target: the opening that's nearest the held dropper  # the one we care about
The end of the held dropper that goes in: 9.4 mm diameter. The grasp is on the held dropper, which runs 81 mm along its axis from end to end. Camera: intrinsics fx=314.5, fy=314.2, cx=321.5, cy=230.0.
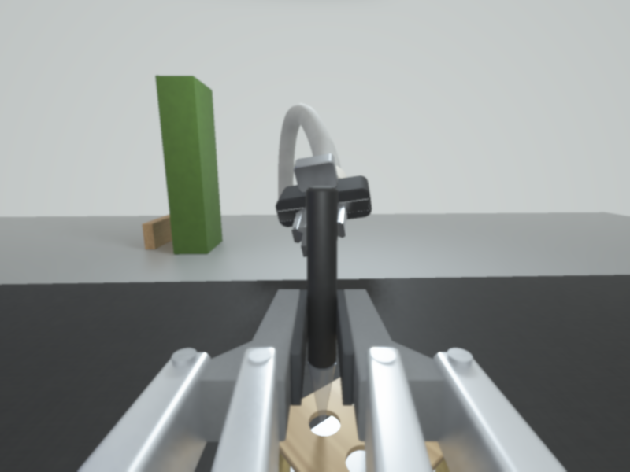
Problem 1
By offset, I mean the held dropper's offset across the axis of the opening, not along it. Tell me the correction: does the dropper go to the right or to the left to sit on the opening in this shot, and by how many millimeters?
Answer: To the right, 1 millimeter
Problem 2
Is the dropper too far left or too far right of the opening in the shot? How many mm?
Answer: Left, 1 mm
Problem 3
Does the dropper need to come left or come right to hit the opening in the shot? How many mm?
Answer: Right, 1 mm
